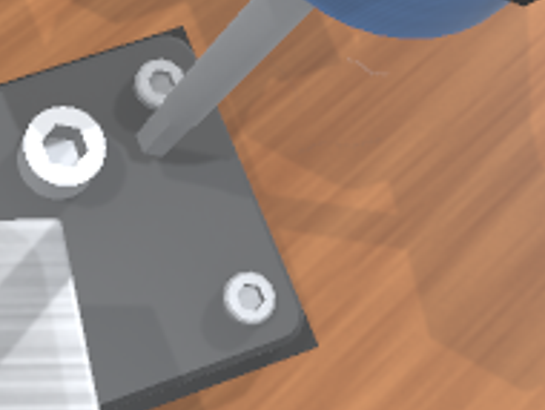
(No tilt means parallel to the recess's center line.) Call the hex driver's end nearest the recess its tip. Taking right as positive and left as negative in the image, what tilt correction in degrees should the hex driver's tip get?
3.7°
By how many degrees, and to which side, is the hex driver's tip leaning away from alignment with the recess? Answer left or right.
3.7 degrees, left
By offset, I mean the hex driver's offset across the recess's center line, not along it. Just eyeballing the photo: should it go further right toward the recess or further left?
It should go further left.
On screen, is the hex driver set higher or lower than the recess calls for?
higher
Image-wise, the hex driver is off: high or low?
High
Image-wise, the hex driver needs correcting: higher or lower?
Lower
